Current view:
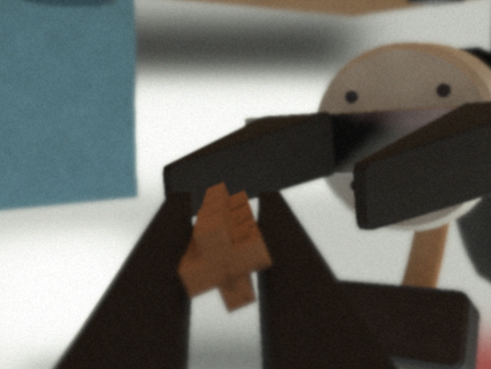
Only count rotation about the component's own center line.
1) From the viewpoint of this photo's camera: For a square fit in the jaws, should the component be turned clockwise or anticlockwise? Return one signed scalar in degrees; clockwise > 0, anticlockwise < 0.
23

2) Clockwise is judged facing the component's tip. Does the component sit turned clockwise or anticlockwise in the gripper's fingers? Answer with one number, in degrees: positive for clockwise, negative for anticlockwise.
23

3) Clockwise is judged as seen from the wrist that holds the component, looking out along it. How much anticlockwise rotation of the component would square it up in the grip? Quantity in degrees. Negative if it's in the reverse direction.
-23

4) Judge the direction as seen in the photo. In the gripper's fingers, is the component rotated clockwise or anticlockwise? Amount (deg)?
23° anticlockwise
